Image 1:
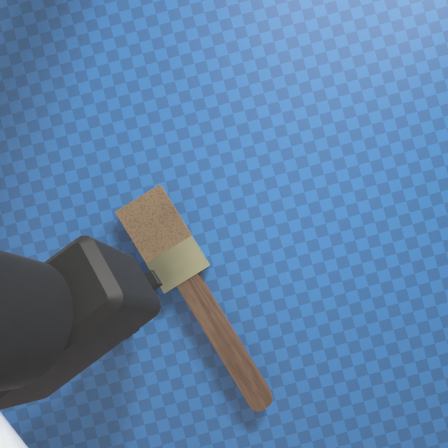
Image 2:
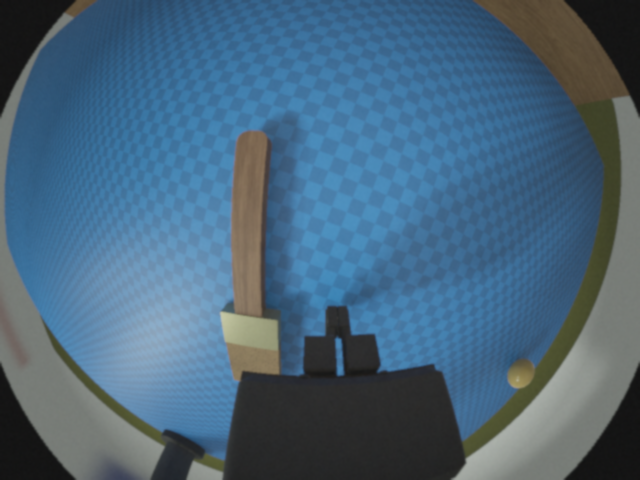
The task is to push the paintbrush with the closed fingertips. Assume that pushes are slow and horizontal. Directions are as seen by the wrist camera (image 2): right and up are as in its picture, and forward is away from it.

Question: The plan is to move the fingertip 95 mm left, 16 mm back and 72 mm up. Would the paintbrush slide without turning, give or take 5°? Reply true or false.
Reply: false
